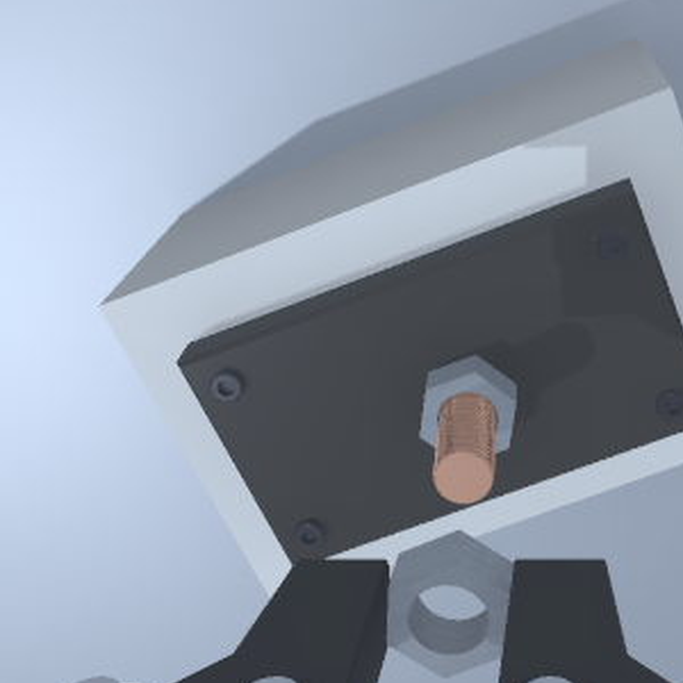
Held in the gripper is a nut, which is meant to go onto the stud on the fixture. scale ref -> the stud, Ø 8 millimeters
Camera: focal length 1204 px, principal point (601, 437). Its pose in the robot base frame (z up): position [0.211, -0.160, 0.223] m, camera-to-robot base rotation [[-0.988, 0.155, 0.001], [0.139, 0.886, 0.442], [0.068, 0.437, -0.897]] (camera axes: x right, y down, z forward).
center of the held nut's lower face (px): (455, 586)
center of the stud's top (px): (463, 478)
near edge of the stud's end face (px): (465, 452)
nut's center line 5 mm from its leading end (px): (450, 611)
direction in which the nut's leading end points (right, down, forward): [0.00, -0.41, 0.91]
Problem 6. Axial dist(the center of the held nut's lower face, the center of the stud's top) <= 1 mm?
no
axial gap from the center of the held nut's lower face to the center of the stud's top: 25.1 mm
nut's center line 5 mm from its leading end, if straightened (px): (453, 612)
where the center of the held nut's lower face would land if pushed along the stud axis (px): (463, 480)
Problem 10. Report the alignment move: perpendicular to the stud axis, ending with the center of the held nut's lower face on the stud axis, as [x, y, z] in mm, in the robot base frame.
[0.0, -0.2, 0.0]
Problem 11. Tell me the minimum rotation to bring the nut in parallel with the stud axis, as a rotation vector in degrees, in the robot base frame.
[-2, -4, 0]
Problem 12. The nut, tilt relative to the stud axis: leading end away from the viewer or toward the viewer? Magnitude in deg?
away, 1 degree
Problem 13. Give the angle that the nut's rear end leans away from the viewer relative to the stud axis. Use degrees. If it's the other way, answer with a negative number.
-1
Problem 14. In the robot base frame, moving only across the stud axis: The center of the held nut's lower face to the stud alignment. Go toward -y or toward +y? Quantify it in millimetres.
-y, 0.2 mm
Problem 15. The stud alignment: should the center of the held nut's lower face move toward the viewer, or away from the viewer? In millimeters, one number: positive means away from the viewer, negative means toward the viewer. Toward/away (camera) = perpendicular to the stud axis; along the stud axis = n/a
-0.2
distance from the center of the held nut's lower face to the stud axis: 0.2 mm
